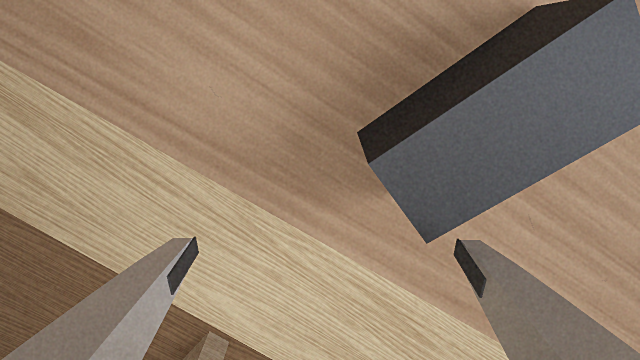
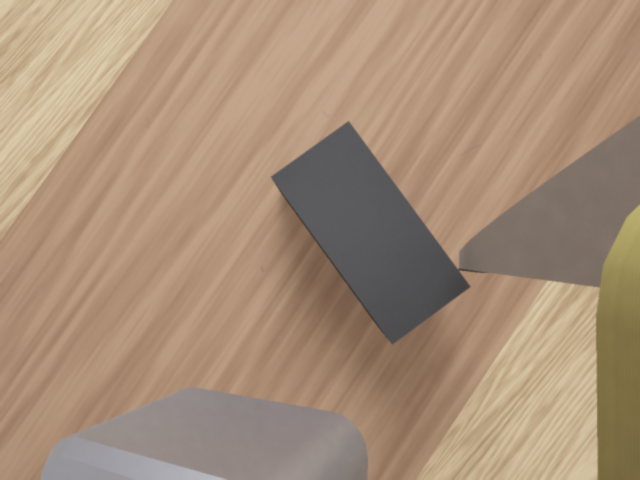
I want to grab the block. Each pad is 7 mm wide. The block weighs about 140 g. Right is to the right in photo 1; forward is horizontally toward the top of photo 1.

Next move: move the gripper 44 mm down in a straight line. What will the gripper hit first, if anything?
The block
